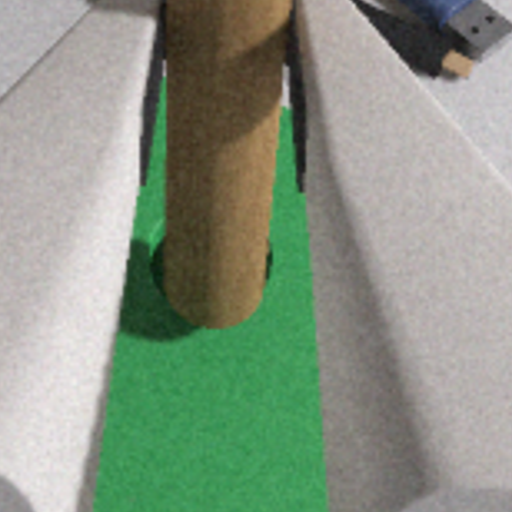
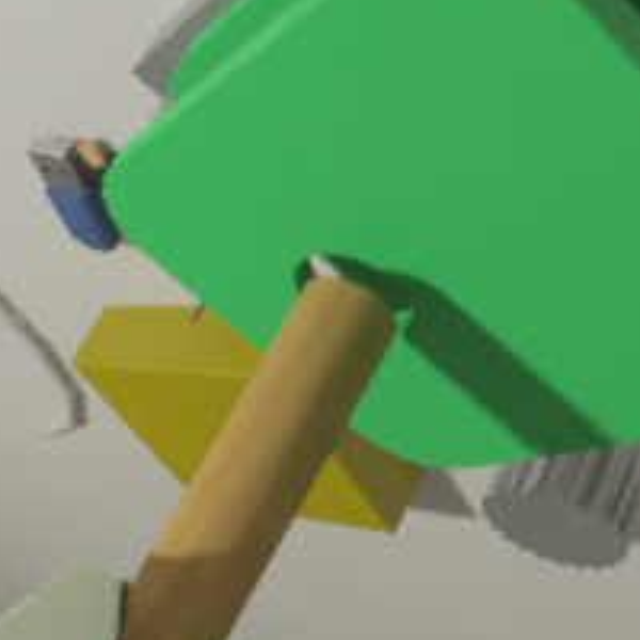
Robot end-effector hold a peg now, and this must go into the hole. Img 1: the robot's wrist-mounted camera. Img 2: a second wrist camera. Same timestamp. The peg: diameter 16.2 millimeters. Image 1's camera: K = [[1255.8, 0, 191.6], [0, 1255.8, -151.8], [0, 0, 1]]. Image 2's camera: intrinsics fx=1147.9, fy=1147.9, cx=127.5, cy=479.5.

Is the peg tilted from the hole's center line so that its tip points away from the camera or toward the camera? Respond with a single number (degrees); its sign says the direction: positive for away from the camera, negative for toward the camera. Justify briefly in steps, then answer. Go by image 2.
If it were straight, the peg would be seen about 58° from end-on
It's seen about 64° from end-on
Its tail end leans 64 - 58 = 6° away from the camera, so its tip points toward the camera
Answer: -6
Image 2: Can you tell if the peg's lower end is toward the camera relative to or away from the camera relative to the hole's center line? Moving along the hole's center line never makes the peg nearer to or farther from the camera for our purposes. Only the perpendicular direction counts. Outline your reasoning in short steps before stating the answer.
Image 2: tip at [354, 304], hole at [353, 298]
Image 1: tip at [213, 286], hole at [208, 256]
Let g be the gap along the axis, d the offset away from image 2's camera, and s the offset to the right in image 2
s ≈ 0.7 mm
In image 2 it looks 0.8 mm out along the axis: 0.85 g + 0.53 d = 0.8
In image 1 it looks -4.7 mm out along the axis: 0.45 g + 0.87 d - 0.17 s = -4.7
Solving: g = 6.2 mm, d = -8.5 mm
Answer: Toward
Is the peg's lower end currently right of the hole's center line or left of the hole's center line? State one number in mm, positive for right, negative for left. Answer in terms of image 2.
0.7
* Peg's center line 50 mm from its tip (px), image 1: [224, 87]
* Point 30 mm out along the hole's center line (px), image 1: [211, 163]
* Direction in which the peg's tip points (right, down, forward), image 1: [-0.02, 0.77, 0.63]
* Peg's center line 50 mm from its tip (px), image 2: [199, 575]
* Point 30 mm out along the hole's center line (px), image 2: [275, 444]
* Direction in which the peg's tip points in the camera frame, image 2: [0.50, -0.83, 0.23]
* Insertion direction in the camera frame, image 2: [0.47, -0.82, 0.33]
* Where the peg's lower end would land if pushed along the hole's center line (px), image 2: [370, 275]
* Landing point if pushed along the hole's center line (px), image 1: [213, 303]
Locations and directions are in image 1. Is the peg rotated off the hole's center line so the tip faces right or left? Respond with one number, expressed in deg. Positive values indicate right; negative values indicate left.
0
